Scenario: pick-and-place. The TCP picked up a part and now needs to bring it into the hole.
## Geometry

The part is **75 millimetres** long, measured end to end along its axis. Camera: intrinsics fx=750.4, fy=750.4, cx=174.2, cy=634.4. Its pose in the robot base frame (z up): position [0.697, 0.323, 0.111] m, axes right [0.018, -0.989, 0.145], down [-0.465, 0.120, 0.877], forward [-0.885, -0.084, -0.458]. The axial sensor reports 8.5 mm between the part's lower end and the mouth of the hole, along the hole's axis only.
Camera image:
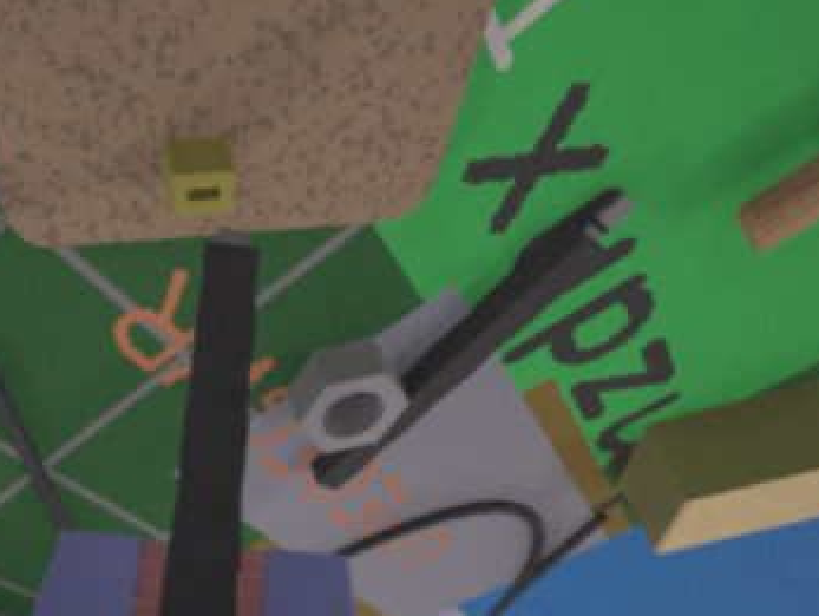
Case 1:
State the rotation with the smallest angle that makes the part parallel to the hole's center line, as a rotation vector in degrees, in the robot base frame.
[14, 0, 0]
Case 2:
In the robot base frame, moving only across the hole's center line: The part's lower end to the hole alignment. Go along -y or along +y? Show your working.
Move right ≈ -2.3 mm, along [0.32, -0.95, 0.00]
Move to the far side ≈ -0.8 mm, along [-0.95, -0.32, 0.00]
y: -2.3 × -0.95 + -0.8 × -0.32 = 2.4 mm
Answer: +y
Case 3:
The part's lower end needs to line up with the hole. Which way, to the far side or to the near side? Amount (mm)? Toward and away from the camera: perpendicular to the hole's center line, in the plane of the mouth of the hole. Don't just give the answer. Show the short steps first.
Tip at (232, 232), hole at (203, 194)
Gap along the axis ≈ 8.5 mm
Pushed straight in, it lands at (221, 193)
Its miss has a component of 5.8 px to the far side
Scale that way ≈ 6.93 px/mm
Offset = 5.8 / 6.93 = 0.8 mm
Answer: near side, 0.8 mm
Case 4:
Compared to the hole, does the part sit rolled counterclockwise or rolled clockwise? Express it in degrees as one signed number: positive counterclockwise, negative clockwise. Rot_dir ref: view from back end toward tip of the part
-3
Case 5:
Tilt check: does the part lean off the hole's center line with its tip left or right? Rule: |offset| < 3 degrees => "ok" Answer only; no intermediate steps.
right
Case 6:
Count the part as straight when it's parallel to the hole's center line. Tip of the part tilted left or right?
Right
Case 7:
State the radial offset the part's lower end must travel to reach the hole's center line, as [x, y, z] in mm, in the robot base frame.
[0.1, 2.5, 0.0]
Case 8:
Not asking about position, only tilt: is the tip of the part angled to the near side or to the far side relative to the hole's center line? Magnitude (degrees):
far side, 4 degrees
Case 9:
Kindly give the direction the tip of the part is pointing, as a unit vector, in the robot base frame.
[0.00, -0.24, -0.97]
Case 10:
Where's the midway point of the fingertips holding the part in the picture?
(201, 572)
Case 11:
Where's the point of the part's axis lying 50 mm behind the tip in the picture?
(203, 547)
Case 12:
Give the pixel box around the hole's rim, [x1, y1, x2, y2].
[187, 187, 220, 201]
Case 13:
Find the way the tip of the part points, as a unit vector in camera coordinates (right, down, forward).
[0.09, -0.88, 0.46]
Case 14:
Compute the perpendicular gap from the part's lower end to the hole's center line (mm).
2.5 mm
